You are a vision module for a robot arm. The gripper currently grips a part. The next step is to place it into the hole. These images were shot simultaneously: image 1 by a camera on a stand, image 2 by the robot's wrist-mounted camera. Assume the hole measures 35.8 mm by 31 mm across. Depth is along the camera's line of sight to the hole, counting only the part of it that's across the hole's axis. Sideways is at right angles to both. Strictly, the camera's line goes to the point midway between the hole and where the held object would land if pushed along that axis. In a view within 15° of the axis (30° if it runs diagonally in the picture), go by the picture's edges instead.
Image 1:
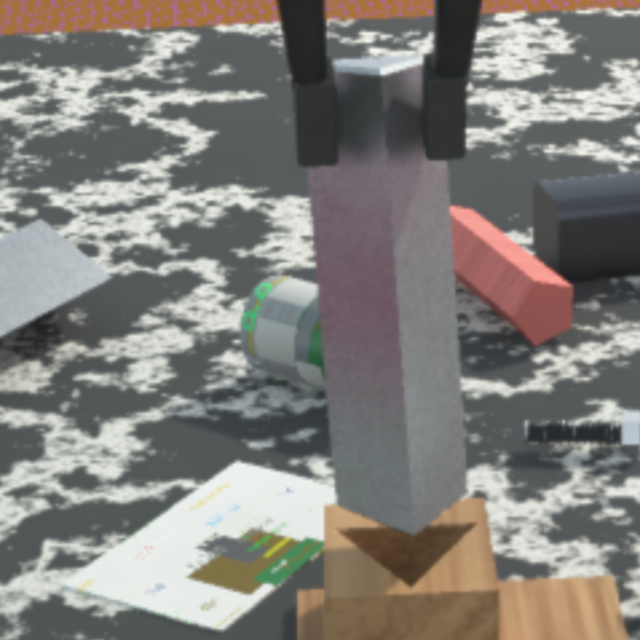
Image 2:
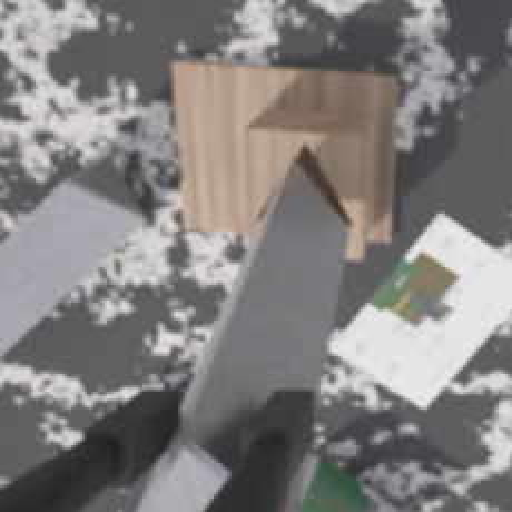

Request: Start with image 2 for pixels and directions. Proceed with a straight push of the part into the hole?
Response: Not yet. Swing the part's back end 6° left and 8° toward the camera, pivoting on its tip. Twist it 4° clockwise, as seen from its back end. Then push it straight in.

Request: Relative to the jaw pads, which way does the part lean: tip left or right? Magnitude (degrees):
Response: Left, 1°

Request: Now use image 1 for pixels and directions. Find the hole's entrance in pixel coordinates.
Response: (407, 545)

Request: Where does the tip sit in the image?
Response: (406, 514)

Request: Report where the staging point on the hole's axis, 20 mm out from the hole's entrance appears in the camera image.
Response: (405, 475)

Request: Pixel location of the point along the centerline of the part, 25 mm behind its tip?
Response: (399, 419)

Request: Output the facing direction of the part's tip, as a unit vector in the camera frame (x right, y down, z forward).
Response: [0.05, 0.94, 0.35]

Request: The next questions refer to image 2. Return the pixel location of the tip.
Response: (300, 206)

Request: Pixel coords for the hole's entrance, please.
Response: (305, 196)

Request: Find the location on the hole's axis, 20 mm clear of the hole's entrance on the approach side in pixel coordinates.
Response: (293, 218)

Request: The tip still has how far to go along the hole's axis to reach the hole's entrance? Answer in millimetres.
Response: 8.9 mm

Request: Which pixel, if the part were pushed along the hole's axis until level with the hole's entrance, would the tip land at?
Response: (305, 196)

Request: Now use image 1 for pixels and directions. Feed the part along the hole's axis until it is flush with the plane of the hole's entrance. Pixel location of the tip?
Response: (407, 545)

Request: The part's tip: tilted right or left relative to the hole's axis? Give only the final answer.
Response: Right

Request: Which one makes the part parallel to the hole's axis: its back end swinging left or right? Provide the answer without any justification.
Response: Right

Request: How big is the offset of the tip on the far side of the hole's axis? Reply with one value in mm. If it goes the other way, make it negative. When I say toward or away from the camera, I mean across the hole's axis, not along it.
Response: 0.0

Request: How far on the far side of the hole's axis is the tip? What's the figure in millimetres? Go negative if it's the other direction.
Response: 0.0
